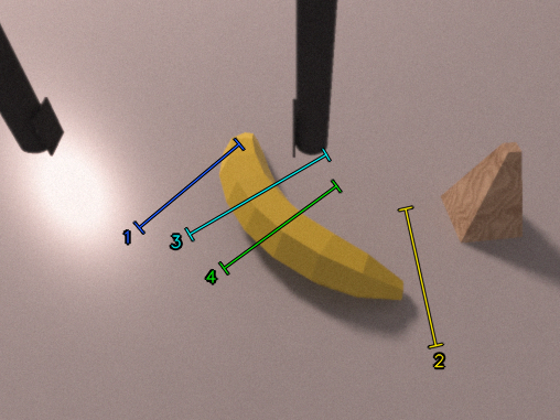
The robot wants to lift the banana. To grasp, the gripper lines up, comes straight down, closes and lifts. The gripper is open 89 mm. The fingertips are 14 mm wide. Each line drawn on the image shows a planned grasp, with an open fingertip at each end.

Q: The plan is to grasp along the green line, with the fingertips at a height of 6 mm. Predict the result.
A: It's held firmly, and lifts cleanly.
